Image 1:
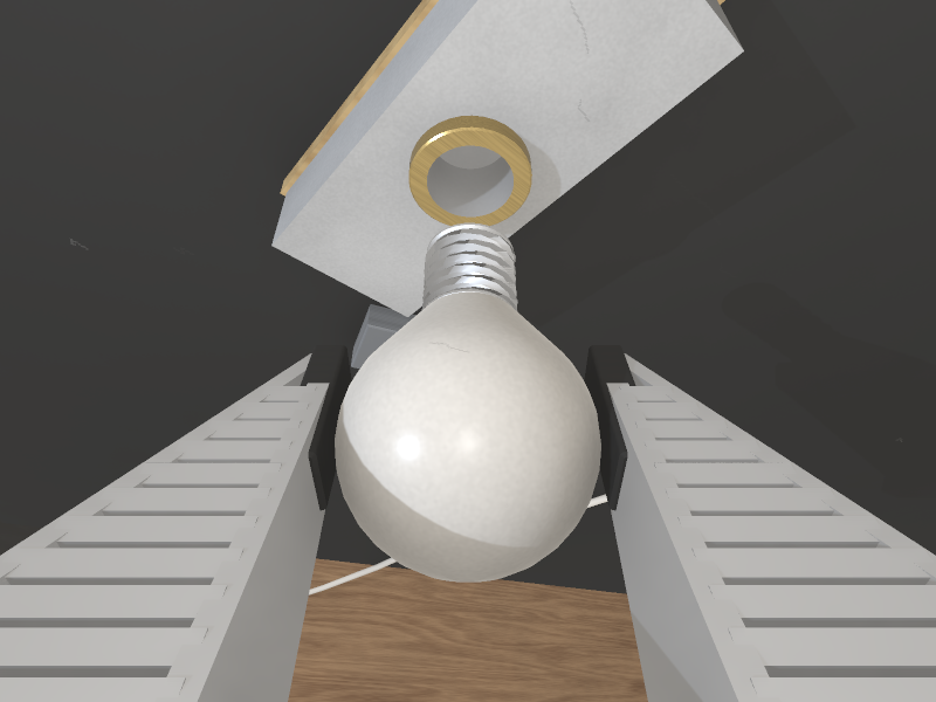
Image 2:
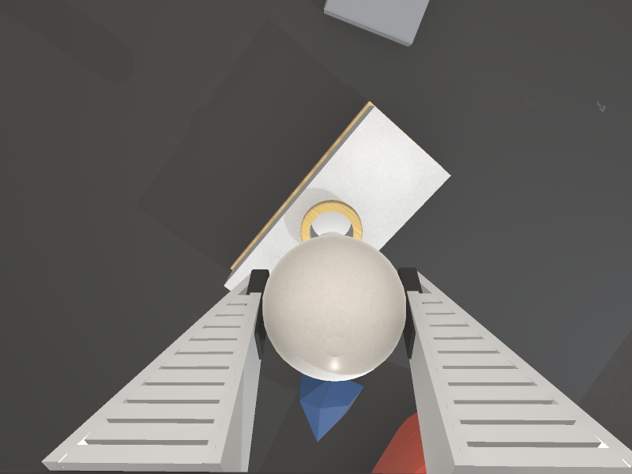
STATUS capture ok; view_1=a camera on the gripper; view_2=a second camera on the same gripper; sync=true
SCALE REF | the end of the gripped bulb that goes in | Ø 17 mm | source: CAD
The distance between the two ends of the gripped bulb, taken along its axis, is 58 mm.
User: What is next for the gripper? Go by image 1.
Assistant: It's lined up and straight, so slide it straight in.

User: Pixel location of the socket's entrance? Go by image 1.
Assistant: (470,183)

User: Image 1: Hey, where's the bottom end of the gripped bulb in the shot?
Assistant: (470,254)

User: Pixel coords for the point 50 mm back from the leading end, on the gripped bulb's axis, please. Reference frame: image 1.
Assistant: (467,512)

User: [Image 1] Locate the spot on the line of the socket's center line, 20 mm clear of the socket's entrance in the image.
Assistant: (470,251)

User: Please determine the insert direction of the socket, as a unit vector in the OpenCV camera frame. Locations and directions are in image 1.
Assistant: [0.00, -0.81, 0.59]

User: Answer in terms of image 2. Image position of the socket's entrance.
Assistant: (331,232)

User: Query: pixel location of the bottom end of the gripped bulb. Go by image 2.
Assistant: (331,252)

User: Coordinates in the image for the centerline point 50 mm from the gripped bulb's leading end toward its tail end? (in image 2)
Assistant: (334,326)

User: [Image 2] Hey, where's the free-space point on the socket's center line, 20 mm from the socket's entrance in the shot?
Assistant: (331,250)

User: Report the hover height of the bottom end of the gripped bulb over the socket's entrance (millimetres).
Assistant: 21.4 mm

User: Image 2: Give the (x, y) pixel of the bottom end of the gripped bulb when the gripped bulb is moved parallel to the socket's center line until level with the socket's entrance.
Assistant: (331,233)

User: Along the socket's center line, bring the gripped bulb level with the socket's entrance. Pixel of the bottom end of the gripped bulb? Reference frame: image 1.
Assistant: (470,181)

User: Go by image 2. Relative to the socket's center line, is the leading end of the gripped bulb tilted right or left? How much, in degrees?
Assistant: Left, 0.5°
